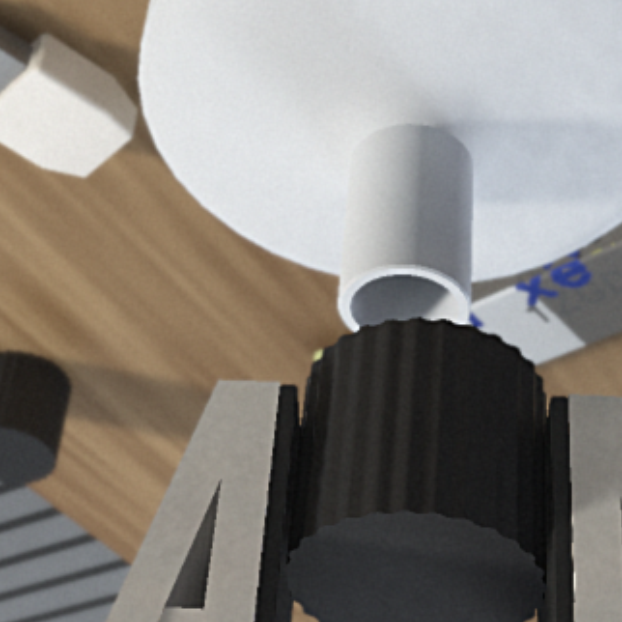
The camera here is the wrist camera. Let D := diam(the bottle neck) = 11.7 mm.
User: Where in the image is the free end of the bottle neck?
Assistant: (404, 309)
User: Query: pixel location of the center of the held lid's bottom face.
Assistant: (425, 396)
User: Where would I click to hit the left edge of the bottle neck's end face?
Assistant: (338, 306)
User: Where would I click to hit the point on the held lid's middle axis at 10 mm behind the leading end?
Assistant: (419, 503)
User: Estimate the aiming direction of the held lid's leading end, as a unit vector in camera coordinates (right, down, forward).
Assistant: [0.09, -0.76, 0.65]
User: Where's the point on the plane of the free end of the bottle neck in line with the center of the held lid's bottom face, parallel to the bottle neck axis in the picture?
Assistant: (431, 239)
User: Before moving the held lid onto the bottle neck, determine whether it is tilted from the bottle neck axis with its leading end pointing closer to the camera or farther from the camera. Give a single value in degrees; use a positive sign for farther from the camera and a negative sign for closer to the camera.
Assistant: 2
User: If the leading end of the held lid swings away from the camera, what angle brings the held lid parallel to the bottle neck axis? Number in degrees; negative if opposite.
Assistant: -2
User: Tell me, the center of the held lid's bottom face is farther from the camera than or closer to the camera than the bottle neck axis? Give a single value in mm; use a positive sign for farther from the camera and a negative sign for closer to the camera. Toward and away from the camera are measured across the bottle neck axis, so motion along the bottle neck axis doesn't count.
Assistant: -9.4
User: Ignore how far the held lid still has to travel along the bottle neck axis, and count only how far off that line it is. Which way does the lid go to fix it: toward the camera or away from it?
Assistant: Away from the camera, 9.4 mm.
